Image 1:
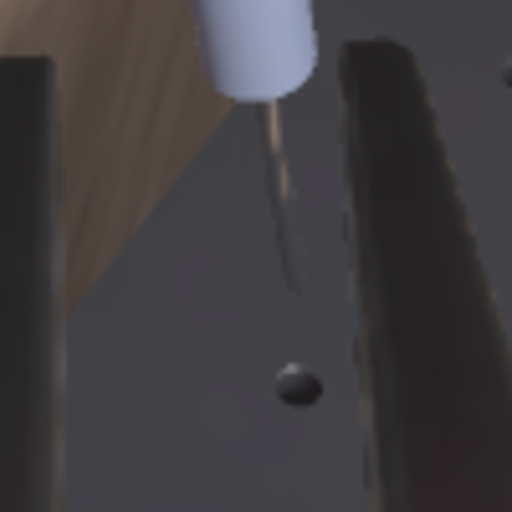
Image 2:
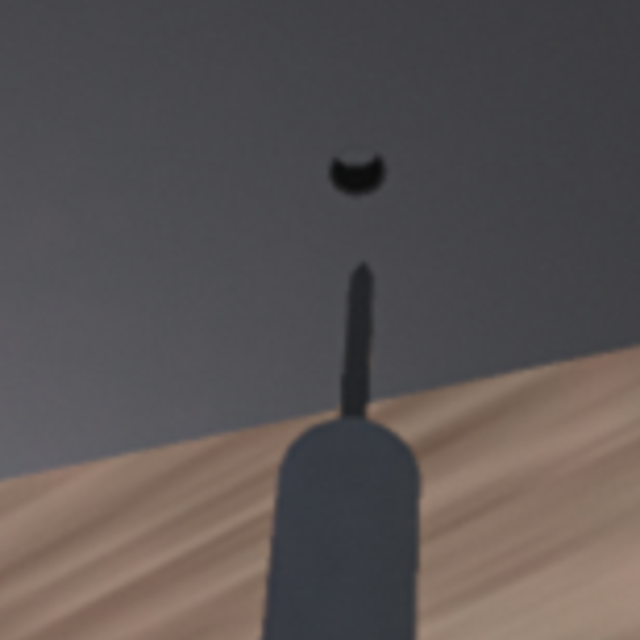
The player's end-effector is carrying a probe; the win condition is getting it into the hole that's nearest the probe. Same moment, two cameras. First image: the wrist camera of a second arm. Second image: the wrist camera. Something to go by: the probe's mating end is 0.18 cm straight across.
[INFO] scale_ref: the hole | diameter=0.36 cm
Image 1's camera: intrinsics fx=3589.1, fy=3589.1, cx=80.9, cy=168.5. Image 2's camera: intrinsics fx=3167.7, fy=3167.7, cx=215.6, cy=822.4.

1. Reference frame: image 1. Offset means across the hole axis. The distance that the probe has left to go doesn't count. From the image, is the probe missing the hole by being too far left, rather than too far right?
Yes
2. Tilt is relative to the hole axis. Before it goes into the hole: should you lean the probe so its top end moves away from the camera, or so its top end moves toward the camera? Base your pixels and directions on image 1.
toward
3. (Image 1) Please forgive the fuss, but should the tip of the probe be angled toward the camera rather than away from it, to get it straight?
No
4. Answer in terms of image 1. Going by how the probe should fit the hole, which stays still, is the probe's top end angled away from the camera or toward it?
The top end is angled 2 degrees away from the camera.
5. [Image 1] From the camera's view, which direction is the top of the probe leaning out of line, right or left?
Left
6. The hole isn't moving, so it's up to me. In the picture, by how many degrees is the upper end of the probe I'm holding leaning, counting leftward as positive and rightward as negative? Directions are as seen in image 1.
9°
